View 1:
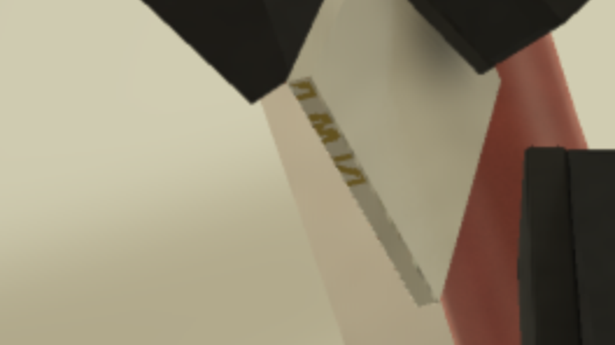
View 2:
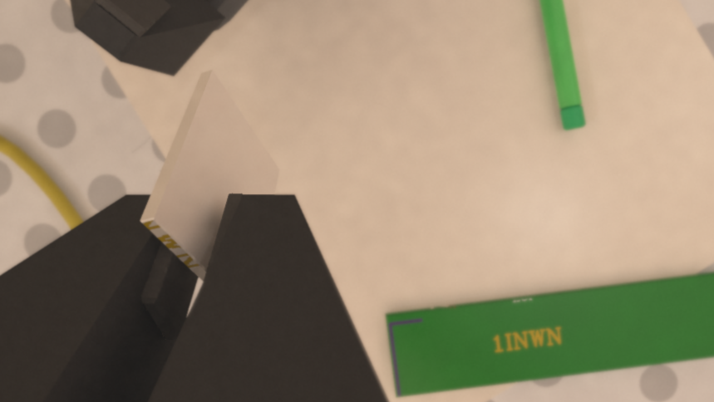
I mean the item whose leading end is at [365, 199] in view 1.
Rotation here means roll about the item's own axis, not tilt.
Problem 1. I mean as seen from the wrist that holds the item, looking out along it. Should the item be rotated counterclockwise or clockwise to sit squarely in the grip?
clockwise

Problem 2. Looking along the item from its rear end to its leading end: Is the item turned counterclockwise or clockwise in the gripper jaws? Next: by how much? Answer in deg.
17.7° counterclockwise

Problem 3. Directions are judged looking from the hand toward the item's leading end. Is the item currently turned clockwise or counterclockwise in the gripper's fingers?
counterclockwise

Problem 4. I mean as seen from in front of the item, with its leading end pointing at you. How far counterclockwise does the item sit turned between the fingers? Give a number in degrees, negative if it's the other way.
-17.7
